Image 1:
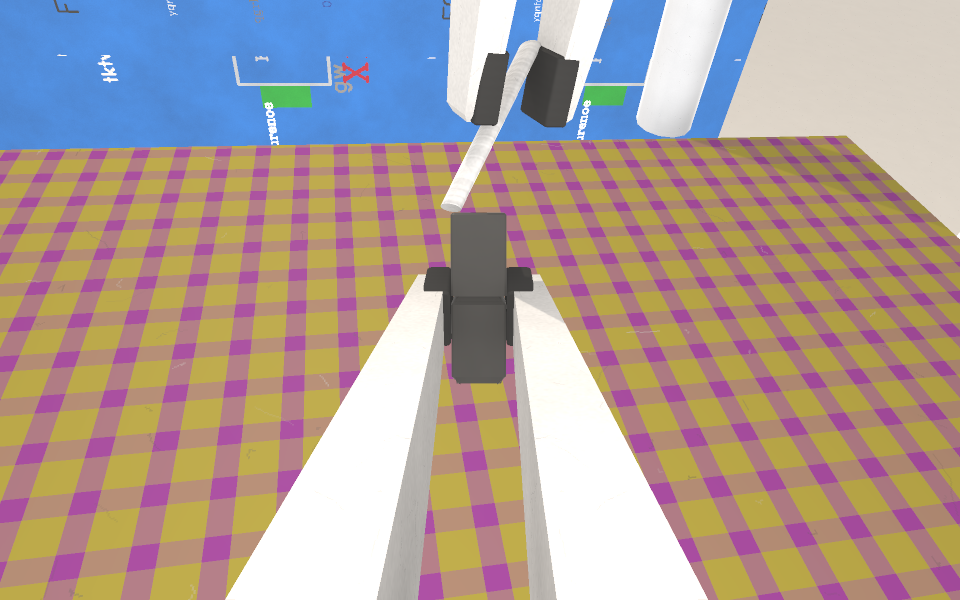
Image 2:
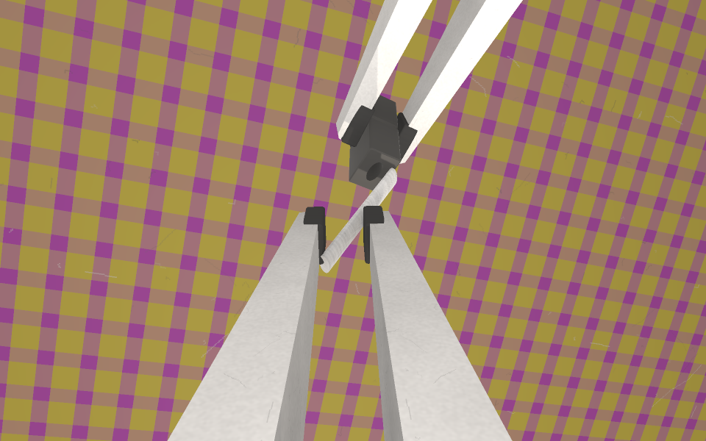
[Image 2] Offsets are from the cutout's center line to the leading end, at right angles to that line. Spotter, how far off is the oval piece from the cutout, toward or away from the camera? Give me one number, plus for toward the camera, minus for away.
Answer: -1.9 mm
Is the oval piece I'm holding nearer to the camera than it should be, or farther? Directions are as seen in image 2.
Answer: It's farther than it should be.
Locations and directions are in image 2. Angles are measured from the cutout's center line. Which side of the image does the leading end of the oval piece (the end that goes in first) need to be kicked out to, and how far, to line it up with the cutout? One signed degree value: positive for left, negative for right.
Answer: 30.4°
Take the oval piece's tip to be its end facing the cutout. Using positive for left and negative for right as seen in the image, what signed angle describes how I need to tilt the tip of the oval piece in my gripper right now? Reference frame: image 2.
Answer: 30.4°
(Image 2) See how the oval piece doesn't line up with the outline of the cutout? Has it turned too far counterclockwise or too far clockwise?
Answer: counterclockwise
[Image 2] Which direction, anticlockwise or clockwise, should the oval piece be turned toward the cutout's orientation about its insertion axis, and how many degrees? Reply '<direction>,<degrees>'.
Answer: clockwise,27.2
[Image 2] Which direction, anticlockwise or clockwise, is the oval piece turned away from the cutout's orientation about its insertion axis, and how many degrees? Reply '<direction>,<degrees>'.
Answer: anticlockwise,27.2
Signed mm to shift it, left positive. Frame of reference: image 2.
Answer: 6.1 mm
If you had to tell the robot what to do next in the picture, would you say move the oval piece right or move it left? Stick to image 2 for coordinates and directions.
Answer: I'd say move it left.
